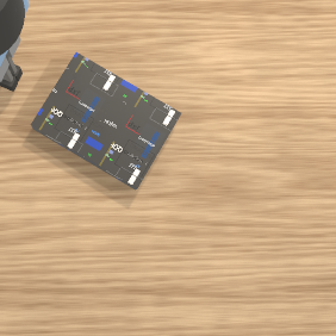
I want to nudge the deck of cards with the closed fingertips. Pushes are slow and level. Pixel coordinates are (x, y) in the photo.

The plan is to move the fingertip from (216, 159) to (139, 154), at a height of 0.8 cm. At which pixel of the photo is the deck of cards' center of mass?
(105, 121)

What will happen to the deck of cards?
It slides, and turns clockwise by about 10° (seen from above).
